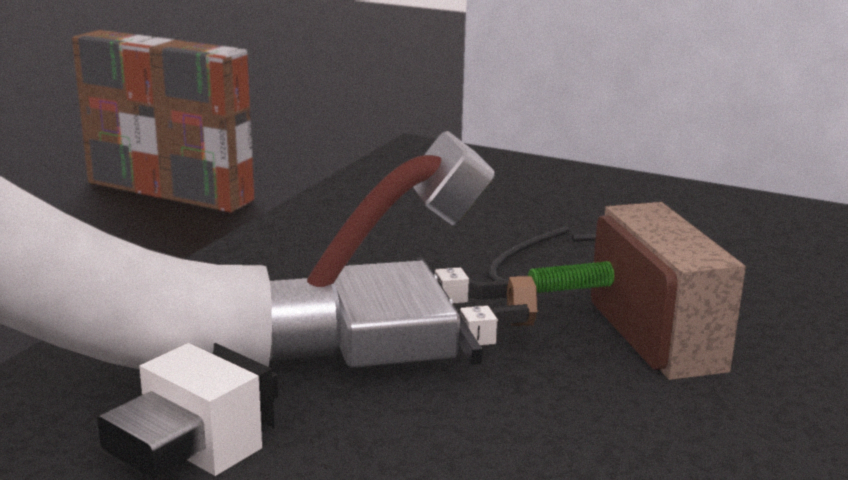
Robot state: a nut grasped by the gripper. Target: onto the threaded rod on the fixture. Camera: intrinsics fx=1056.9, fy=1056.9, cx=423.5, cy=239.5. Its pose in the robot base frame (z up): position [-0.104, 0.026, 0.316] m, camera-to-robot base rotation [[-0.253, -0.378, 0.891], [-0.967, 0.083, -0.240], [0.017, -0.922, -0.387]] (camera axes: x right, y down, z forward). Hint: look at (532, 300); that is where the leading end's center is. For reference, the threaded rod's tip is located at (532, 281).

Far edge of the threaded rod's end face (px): (528, 281)
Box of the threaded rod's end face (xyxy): [527, 269, 536, 292]
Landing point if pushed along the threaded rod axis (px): (540, 300)

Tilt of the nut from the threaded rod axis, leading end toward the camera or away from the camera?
Toward

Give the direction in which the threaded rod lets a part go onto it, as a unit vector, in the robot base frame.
[0.00, -1.00, 0.00]

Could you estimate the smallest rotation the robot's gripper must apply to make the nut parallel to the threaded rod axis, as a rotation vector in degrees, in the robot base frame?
[0, 0, 9]

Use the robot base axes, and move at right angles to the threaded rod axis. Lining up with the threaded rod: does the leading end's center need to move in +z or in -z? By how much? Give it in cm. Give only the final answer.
0.6 cm +z

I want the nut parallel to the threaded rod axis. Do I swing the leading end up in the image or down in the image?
Up

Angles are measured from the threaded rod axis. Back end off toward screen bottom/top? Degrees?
Toward screen top, 4°

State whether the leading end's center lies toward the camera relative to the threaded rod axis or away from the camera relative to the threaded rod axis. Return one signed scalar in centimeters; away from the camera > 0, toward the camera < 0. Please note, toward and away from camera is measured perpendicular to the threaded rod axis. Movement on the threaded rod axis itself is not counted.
-1.1
